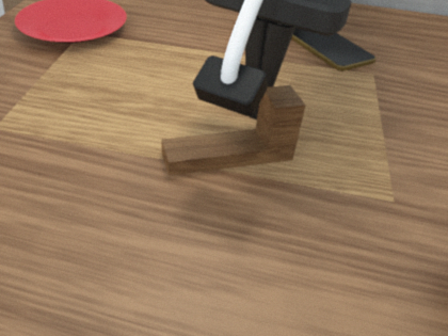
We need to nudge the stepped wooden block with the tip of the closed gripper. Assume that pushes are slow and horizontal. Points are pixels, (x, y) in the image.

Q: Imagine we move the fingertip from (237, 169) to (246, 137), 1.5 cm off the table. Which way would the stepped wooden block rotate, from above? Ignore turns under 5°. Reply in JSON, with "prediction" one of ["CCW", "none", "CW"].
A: {"prediction": "CW"}
